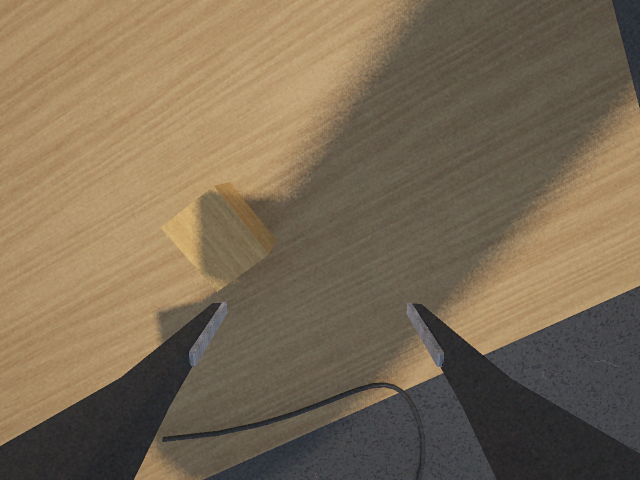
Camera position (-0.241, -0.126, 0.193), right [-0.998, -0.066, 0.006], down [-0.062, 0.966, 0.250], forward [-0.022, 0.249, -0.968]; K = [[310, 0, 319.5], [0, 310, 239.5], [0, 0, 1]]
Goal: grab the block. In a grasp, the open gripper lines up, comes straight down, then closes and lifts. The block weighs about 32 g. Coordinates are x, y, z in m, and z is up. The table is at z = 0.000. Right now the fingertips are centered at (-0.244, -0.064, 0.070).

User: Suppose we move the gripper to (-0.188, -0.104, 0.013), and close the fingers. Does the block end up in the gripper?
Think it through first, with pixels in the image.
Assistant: Open fingertips: (156, 192) and (291, 193)
Their height above the table: 0.013 m
Way in: clear.
The fingers overlap it by 0.018 m from their tips.
They meet a corner or a slope.
That's too steep for friction to hold.
Answer: No.
